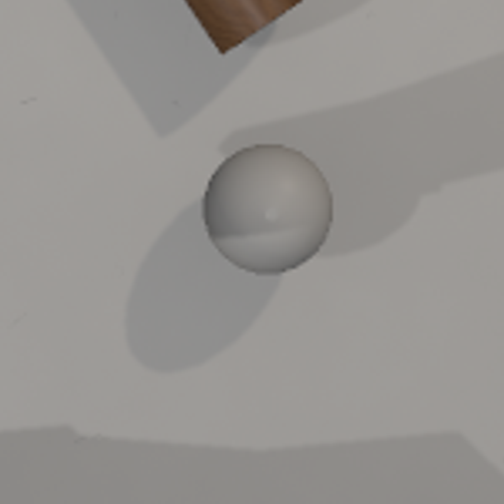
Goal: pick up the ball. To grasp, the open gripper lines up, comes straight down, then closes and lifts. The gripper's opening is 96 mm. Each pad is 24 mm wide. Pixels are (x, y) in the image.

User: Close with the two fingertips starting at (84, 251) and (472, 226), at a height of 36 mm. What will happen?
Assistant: The fingers miss it, and close on air.
